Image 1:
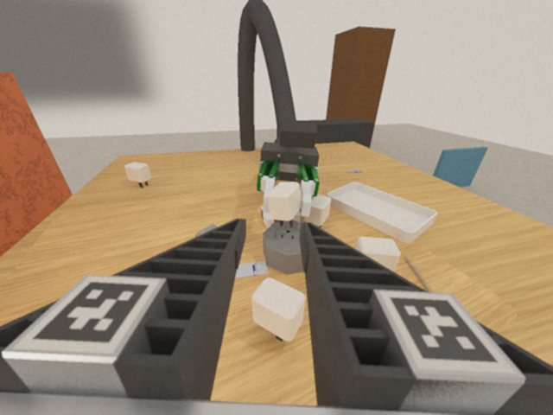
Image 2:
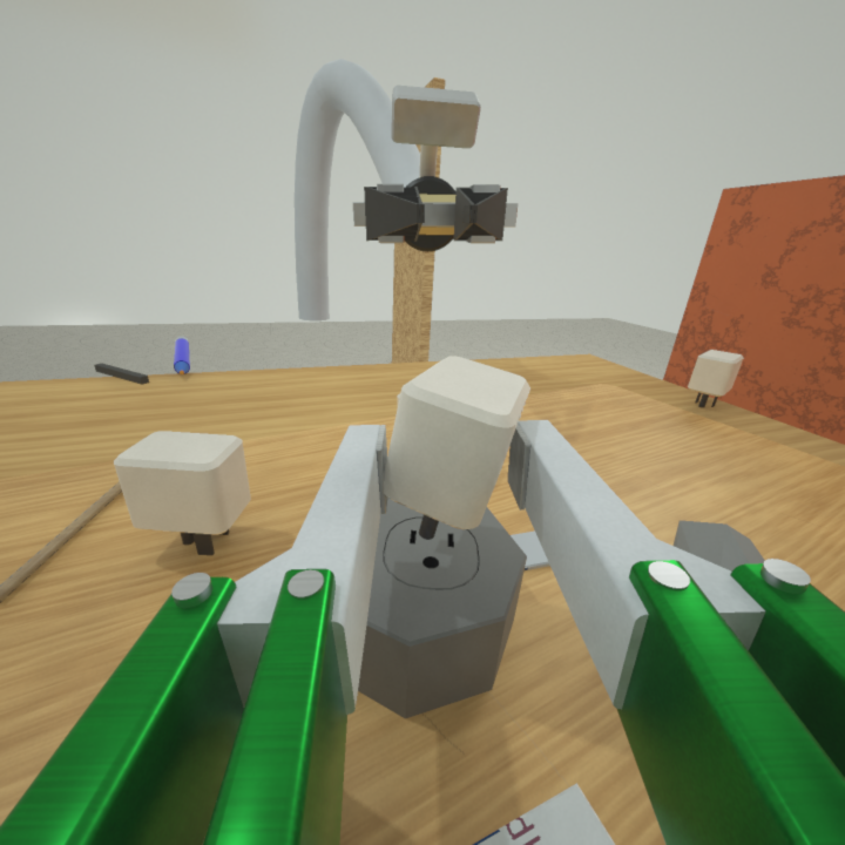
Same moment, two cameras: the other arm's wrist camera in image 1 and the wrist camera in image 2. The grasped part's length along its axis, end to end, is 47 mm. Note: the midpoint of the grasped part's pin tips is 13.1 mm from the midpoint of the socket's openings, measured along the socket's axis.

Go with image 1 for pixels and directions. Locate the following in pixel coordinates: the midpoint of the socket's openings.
(287, 234)
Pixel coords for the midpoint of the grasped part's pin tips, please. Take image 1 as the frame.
(288, 223)
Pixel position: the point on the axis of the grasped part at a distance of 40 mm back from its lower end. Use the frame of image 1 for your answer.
(284, 193)
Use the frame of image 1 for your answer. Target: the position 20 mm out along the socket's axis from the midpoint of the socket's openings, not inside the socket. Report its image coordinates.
(288, 220)
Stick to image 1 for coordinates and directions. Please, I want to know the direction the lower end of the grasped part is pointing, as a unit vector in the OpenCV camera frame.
[0.15, 0.88, 0.45]
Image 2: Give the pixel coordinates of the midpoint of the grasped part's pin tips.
(432, 523)
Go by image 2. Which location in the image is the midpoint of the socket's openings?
(431, 549)
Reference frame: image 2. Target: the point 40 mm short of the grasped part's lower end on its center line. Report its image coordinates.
(467, 404)
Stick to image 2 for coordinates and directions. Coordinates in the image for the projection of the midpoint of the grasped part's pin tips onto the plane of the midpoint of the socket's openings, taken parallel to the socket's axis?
(430, 557)
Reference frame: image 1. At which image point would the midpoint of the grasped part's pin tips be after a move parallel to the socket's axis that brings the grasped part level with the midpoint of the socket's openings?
(288, 232)
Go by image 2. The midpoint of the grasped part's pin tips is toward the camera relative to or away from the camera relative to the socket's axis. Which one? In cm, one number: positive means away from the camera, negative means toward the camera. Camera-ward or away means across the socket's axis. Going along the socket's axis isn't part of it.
-0.36
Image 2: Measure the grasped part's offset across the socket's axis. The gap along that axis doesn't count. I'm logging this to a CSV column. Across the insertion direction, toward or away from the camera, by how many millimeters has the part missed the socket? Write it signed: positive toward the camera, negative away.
3.6
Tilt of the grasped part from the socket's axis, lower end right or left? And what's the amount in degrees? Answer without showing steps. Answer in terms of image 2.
Left, 9 degrees
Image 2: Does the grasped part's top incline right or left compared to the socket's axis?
Right
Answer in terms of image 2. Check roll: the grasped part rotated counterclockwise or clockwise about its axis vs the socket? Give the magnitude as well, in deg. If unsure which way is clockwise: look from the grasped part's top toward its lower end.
Clockwise, 18 degrees
